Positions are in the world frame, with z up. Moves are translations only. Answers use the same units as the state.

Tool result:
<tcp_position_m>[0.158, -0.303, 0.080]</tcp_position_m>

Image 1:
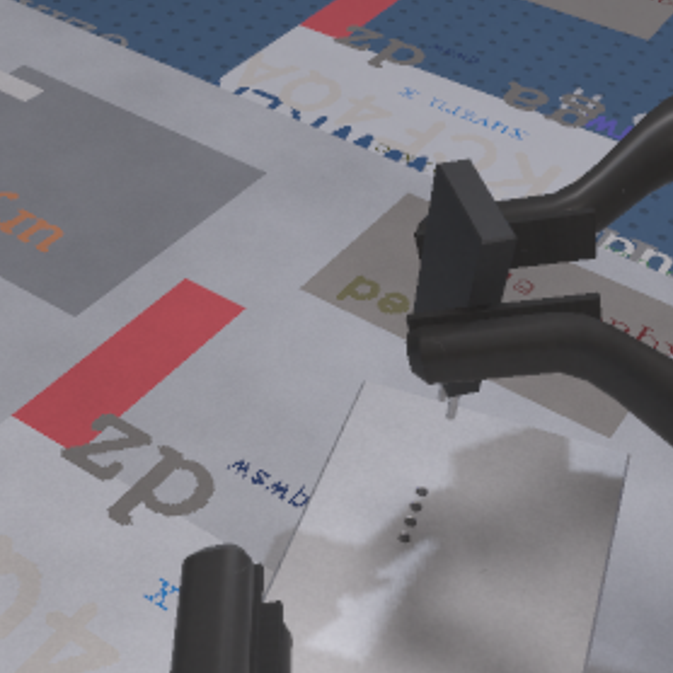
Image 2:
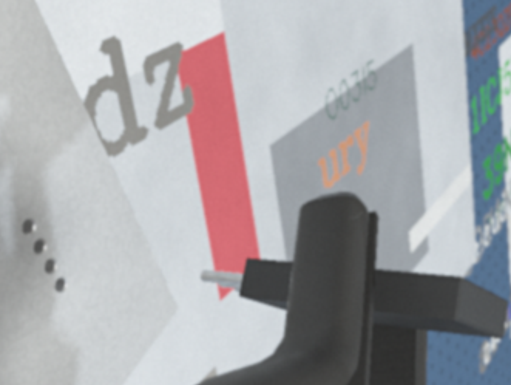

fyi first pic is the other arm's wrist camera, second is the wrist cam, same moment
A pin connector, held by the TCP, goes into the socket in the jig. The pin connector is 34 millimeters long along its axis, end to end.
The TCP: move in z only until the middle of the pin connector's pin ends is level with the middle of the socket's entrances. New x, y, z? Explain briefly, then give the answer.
Now at [0.158, -0.303, 0.080]
Move by [0.000, 0.000, -0.029]
x: 0.158 + 0.000 = 0.158
y: -0.303 + 0.000 = -0.303
z: 0.080 - 0.029 = 0.051
Answer: [0.158, -0.303, 0.051]
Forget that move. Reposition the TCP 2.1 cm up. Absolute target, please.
[0.158, -0.303, 0.101]
